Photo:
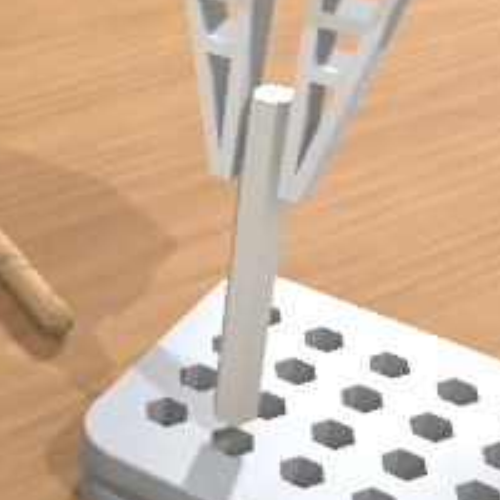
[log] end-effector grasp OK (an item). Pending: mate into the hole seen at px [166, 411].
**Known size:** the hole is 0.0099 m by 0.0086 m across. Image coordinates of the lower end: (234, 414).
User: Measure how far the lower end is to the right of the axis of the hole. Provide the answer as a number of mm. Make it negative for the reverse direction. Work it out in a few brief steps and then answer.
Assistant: Lower end at (234, 414), hole at (166, 411)
Gap along the axis ≈ 4.2 mm
Pushed straight in, it lands at (231, 429)
Its miss has a component of 66.9 px right
Scale that way ≈ 4.87 px/mm
Offset = 66.9 / 4.87 = 13.7 mm
Answer: 13.7
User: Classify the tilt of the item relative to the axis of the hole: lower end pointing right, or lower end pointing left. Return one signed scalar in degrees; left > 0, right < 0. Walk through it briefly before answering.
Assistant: Lower end at (234, 414)
50 mm back along its center line: (261, 193)
If it were straight, that would be at (268, 203)
The difference has a component of 7.5 px left
At about 5.59 px/mm, that's 7.5 / 5.59 = 1.3 mm
Its top leans asin(1.3 / 50) = 1° that way, so its lower end points right
Answer: -1
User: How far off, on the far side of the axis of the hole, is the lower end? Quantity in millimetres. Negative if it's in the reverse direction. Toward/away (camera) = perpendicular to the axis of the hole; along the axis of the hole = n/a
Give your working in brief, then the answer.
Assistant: Lower end at (234, 414), hole at (166, 411)
Gap along the axis ≈ 4.2 mm
Pushed straight in, it lands at (231, 429)
Its miss has a component of 8.9 px to the near side
Scale that way ≈ 3.1 px/mm
Offset = 8.9 / 3.1 = 2.9 mm
Answer: -2.9
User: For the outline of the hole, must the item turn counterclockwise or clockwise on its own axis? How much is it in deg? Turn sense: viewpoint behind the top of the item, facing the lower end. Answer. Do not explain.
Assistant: Clockwise, 2 degrees
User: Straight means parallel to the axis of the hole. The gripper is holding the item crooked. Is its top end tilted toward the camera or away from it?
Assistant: away
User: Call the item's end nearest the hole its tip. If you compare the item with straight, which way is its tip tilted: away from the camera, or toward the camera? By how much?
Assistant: Toward the camera, 4 degrees
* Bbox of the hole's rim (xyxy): [146, 397, 187, 426]
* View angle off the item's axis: 54 degrees
